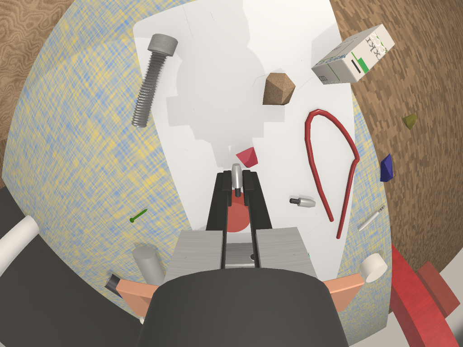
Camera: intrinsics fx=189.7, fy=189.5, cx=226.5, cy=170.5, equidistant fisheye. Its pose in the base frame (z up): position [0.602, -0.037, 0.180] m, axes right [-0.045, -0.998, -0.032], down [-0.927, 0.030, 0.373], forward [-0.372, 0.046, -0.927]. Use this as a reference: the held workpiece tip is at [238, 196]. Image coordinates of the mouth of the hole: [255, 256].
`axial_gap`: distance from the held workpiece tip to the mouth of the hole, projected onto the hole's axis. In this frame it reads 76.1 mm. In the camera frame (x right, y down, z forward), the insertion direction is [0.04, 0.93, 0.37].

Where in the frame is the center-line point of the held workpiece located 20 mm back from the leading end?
[236, 176]
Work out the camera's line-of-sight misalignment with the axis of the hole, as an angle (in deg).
42
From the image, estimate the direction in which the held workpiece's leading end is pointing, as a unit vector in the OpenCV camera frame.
[0.08, 0.93, 0.37]
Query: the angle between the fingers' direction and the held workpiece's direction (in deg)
90
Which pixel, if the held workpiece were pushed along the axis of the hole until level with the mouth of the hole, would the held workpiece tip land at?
[239, 252]
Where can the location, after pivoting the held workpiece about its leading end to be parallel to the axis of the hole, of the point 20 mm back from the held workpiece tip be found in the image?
[237, 176]
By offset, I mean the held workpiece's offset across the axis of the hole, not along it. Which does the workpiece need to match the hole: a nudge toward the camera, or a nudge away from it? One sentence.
It needs a nudge toward the camera.
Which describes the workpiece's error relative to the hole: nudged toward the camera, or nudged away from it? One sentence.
It's nudged away from the camera.
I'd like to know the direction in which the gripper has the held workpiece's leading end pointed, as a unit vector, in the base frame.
[-1.00, -0.03, 0.00]
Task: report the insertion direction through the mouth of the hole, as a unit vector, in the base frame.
[-1.00, 0.00, 0.00]
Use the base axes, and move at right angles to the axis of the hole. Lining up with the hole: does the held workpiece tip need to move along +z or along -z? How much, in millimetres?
7 mm +z
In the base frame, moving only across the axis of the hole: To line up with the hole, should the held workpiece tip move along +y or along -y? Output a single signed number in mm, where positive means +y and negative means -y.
-18
